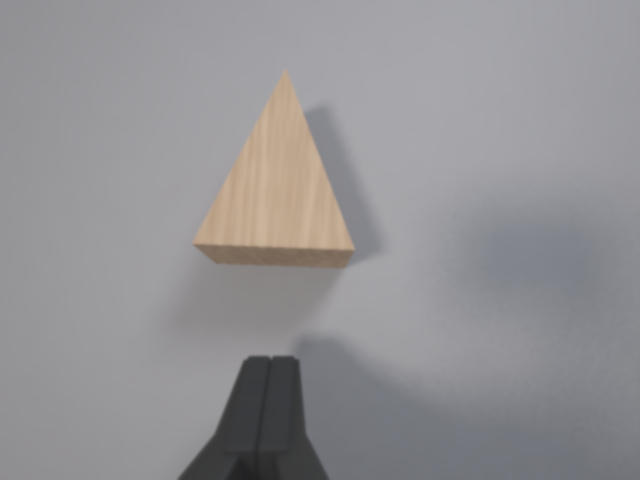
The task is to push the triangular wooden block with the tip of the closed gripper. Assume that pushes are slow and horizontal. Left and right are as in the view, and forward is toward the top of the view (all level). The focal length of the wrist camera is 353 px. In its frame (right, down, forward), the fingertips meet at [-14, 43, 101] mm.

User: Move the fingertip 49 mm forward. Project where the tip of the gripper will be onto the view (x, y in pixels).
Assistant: [277, 227]

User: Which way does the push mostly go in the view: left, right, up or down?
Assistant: up

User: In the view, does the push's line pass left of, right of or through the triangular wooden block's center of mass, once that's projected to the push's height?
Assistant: Through it

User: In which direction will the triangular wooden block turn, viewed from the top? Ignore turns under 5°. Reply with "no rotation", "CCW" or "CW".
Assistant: no rotation

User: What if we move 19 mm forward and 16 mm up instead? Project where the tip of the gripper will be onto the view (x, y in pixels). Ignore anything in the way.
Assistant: [269, 320]

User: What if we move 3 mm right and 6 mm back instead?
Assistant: [284, 414]

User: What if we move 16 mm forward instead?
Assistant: [274, 333]

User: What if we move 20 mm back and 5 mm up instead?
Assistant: [267, 478]
